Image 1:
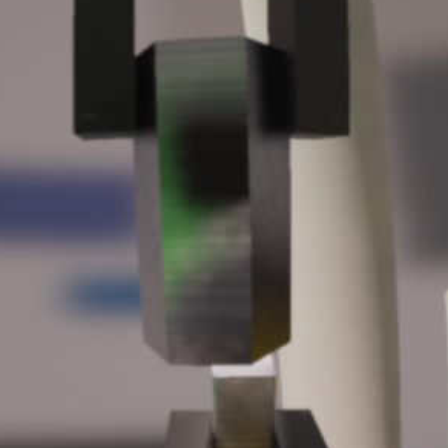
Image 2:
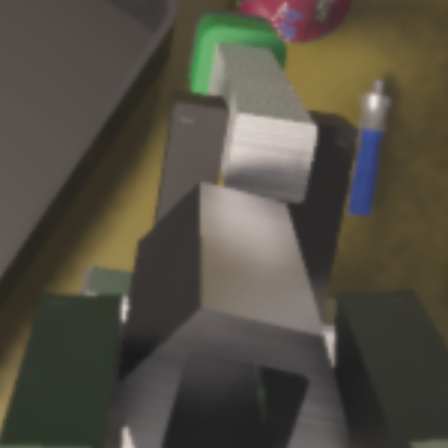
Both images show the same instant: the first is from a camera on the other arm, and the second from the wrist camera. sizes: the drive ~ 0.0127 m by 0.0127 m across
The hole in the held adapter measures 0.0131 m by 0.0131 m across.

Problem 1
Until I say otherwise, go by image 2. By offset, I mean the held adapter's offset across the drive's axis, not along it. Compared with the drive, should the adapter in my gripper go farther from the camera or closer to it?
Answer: It should go closer to the camera.

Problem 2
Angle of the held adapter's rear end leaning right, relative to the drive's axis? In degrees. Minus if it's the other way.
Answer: -1

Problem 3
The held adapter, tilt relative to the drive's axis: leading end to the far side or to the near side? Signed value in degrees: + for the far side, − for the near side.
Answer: 1

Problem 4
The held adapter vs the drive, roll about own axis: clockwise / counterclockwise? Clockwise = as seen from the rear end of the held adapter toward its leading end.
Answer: clockwise

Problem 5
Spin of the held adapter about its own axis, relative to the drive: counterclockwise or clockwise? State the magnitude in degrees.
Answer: clockwise, 6 degrees
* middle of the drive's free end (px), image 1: [242, 364]
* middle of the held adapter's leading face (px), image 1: [216, 343]
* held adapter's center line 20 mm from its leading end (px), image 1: [213, 228]
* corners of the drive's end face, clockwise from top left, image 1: [212, 354], [270, 353], [277, 375], [212, 376]
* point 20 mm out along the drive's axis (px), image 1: [244, 268]
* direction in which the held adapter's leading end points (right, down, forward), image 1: [0.03, 0.96, 0.27]
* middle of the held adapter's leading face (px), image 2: [222, 261]
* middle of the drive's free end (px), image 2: [270, 158]
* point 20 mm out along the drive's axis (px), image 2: [284, 196]
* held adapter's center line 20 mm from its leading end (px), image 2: [226, 312]
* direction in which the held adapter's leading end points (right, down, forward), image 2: [0.01, -0.20, 0.98]
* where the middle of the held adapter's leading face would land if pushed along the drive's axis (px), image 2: [219, 241]
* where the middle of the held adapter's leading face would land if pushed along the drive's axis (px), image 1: [216, 393]
